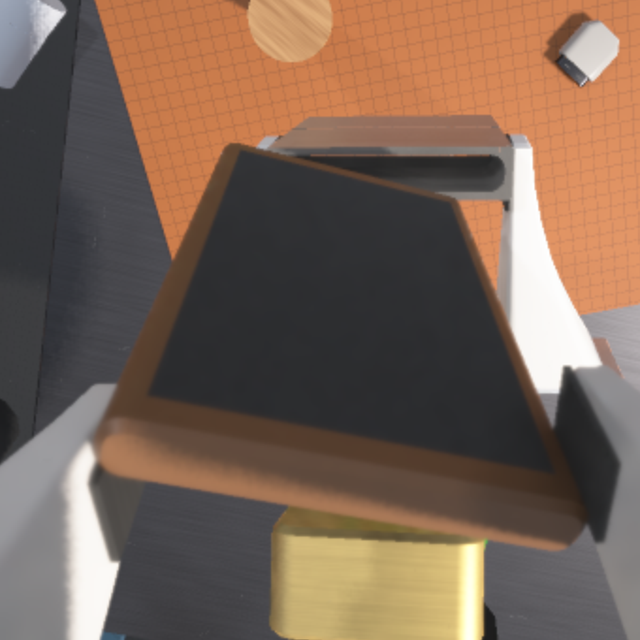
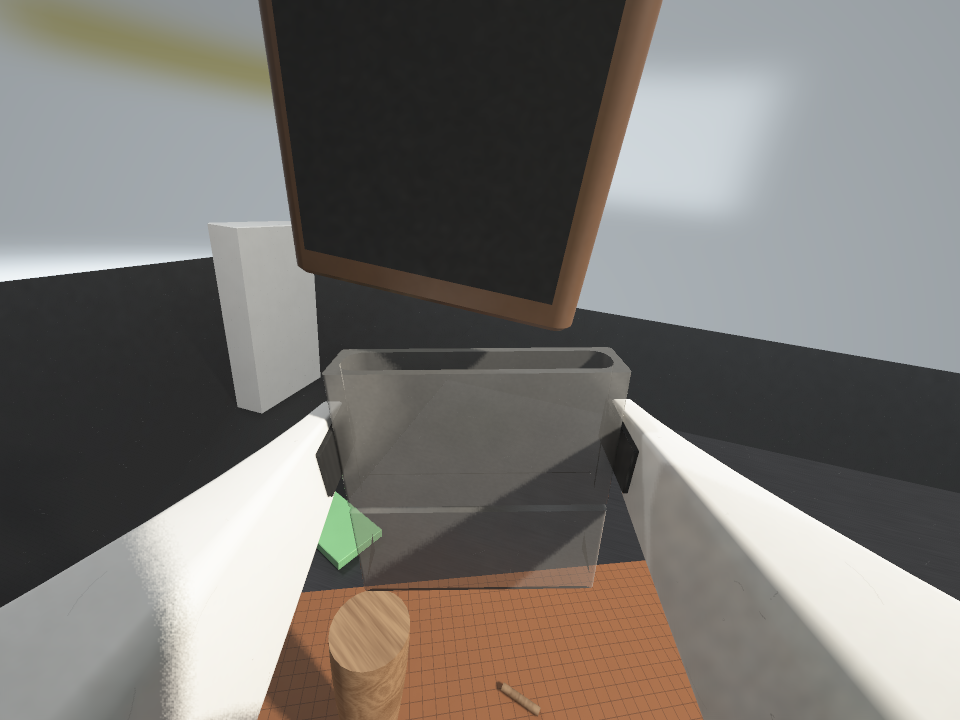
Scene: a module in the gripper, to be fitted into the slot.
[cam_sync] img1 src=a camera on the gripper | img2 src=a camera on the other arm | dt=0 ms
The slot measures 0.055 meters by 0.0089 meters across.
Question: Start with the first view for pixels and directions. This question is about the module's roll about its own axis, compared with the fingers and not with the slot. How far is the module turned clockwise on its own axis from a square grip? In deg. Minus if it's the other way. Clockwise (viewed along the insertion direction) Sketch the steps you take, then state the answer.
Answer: Across its leading end, its midline runs from (227, 156) to (452, 212)
Square in the fingers, that would run from (226, 189) to (459, 181)
So it's rolled about 17° clockwise
Answer: +17
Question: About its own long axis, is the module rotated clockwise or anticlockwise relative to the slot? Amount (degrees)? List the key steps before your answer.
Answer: Across its leading end, its midline runs from (227, 156) to (452, 212)
Matched to the slot, that would run from (226, 189) to (459, 181)
So it's rolled about 17° clockwise
Answer: 17 degrees clockwise
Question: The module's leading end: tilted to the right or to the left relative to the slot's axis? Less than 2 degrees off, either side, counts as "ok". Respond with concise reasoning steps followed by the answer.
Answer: Leading end at (342, 185)
50 mm back along its center line: (346, 295)
If it were straight, that would be at (305, 253)
The difference has a component of 39.2 px to the right
At about 6.31 px/mm, that's 39.2 / 6.31 = 6.2 mm
Its tail end leans asin(6.2 / 50) = 7° that way, so its leading end points to the left
Answer: Left
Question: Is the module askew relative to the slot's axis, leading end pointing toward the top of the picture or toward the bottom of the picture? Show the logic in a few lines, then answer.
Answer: Leading end at (342, 185)
50 mm back along its center line: (346, 295)
If it were straight, that would be at (305, 253)
The difference has a component of 42.7 px toward the bottom of the picture
At about 6.01 px/mm, that's 42.7 / 6.01 = 7.1 mm
Its tail end leans asin(7.1 / 50) = 8° that way, so its leading end points toward the top of the picture
Answer: Up
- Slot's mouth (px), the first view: (387, 173)
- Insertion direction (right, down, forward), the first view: [0.10, -0.36, 0.93]
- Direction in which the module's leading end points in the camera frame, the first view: [-0.03, -0.49, 0.87]
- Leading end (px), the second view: (428, 294)
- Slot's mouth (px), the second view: (477, 360)
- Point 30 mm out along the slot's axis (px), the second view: (475, 199)
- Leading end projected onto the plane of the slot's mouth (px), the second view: (432, 360)
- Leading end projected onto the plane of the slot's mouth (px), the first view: (349, 173)
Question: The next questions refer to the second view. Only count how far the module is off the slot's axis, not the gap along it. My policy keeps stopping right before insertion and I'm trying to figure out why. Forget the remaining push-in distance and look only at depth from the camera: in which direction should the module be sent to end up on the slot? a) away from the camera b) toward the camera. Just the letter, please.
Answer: b
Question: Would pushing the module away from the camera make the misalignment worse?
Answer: Yes
